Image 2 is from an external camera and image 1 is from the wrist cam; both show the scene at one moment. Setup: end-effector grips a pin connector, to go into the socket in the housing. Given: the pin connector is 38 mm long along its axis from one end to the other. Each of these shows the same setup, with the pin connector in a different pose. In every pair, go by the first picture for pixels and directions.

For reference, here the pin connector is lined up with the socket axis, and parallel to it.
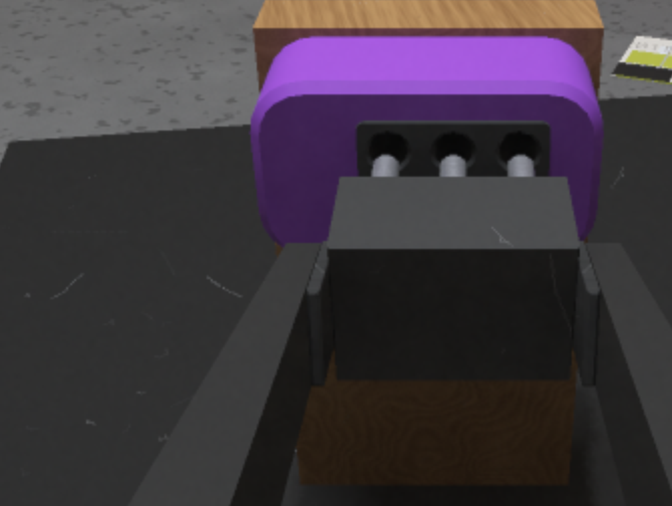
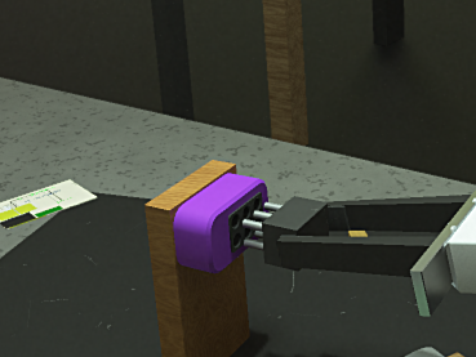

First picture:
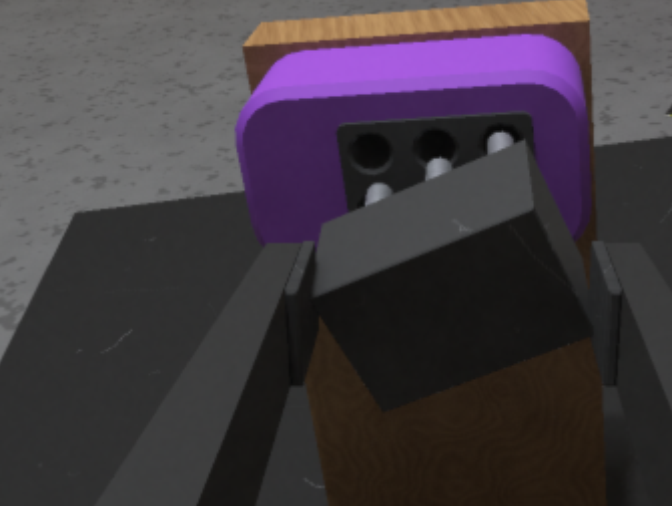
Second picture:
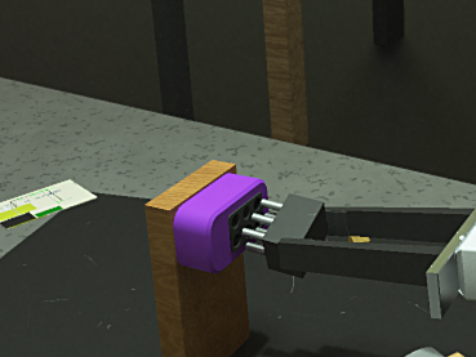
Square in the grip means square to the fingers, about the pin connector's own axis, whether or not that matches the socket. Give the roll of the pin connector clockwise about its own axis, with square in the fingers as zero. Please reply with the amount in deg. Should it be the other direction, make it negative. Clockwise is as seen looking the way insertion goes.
-25.1
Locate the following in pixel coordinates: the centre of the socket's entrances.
[438, 179]
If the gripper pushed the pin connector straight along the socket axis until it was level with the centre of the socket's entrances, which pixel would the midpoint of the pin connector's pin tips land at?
[454, 188]
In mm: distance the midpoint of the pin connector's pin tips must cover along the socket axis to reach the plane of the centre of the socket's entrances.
3 mm

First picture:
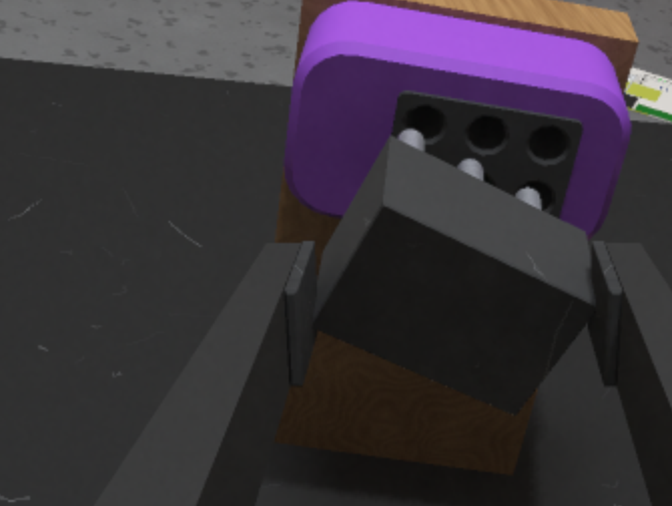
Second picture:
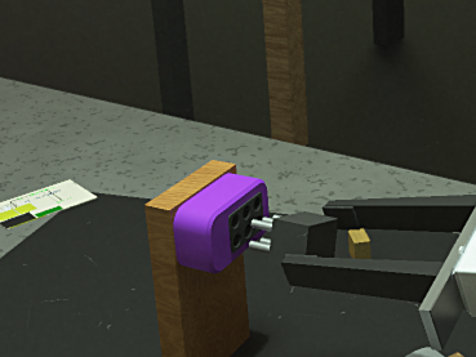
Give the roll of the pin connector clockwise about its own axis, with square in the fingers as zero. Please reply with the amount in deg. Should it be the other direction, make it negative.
29.1
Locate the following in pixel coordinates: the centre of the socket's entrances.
[480, 162]
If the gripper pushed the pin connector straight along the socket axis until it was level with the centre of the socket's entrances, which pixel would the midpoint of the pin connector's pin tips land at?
[453, 162]
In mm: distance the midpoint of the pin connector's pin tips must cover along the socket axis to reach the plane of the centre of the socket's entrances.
14 mm
